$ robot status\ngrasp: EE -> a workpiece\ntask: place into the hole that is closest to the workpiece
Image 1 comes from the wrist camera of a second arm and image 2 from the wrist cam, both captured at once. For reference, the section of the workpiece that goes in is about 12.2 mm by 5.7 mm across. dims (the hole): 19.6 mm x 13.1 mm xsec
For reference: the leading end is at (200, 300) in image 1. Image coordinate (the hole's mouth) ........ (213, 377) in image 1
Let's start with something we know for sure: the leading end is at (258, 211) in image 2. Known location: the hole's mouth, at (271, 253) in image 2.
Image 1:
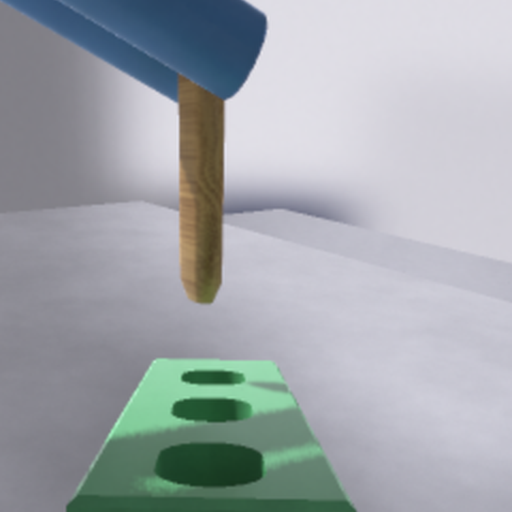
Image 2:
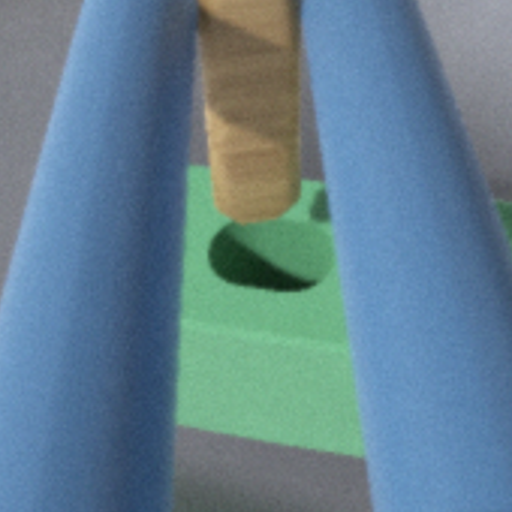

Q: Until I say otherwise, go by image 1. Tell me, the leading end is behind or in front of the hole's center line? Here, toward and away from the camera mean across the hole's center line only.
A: In front
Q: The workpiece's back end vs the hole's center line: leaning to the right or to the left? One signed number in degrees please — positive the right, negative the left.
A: 0
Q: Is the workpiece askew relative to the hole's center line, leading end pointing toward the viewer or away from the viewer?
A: Away
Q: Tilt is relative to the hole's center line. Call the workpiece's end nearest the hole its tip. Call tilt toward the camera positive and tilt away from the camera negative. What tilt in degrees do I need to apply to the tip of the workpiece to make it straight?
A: +7°
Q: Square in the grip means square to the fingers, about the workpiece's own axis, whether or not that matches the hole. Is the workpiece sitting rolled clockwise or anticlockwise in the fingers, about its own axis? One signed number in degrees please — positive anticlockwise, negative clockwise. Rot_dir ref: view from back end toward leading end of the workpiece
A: 7
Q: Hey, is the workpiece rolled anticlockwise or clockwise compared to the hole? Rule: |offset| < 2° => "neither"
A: Anticlockwise
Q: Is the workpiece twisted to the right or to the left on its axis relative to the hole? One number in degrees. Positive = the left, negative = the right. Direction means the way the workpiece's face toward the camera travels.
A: -25
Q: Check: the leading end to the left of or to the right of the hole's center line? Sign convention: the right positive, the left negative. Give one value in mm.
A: -2.8
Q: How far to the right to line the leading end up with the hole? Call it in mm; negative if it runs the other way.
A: 2.8
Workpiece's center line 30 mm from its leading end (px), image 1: (201, 131)
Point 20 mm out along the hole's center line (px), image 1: (215, 276)
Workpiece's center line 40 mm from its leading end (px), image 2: (249, 23)
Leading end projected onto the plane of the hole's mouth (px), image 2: (272, 269)
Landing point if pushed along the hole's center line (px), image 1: (199, 377)
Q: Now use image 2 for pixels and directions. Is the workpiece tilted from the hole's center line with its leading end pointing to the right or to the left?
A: Left
